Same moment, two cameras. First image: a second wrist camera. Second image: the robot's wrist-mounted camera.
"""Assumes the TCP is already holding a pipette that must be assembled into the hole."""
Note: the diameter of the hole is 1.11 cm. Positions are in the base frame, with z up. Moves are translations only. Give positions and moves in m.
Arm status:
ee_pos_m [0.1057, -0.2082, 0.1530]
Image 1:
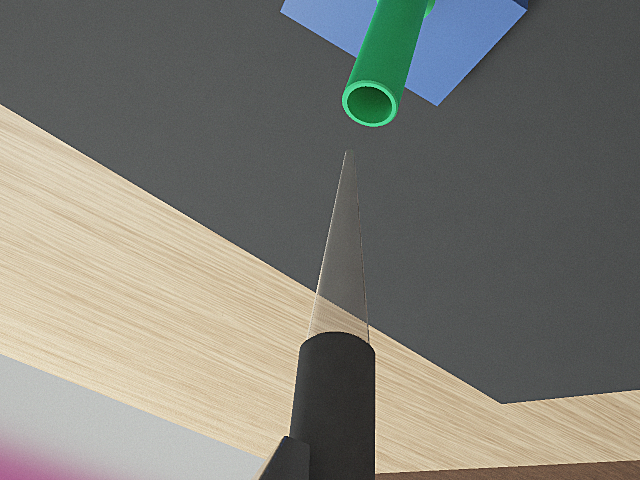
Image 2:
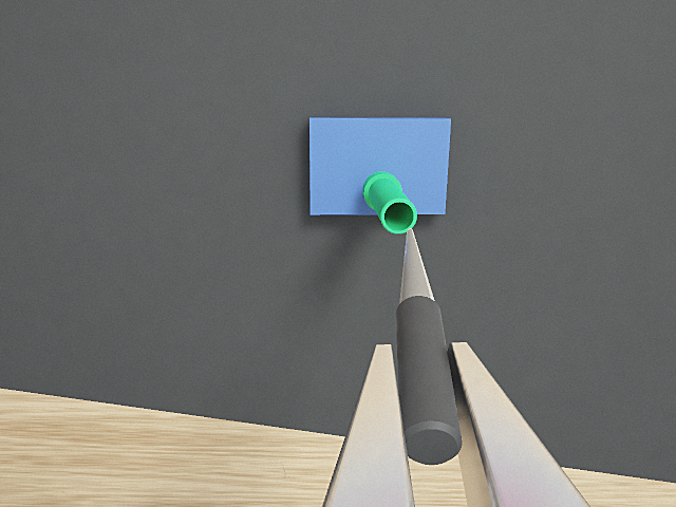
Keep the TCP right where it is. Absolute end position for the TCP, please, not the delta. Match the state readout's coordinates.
[0.1057, -0.2082, 0.1530]
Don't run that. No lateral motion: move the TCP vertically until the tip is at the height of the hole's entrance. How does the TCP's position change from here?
[0.0000, 0.0000, -0.0178]
